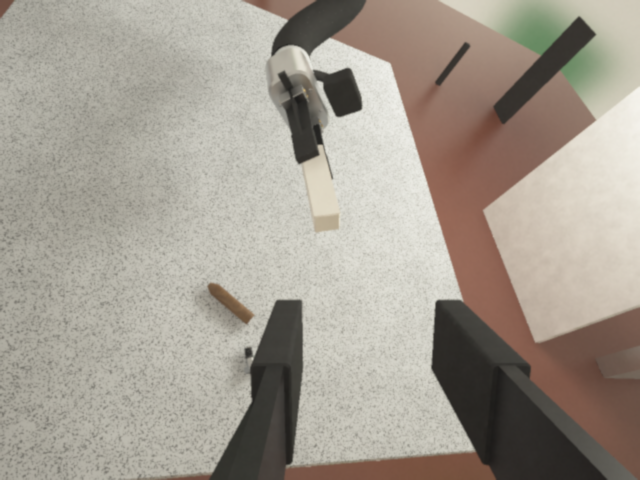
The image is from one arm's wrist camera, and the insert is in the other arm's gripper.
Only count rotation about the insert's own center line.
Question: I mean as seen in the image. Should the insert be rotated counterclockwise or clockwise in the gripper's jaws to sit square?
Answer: Counterclockwise

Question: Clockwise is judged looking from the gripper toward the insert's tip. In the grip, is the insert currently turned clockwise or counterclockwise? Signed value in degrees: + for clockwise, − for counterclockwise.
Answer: -22

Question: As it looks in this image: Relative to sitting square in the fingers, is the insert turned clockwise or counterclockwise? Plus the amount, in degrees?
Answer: Clockwise, 22°
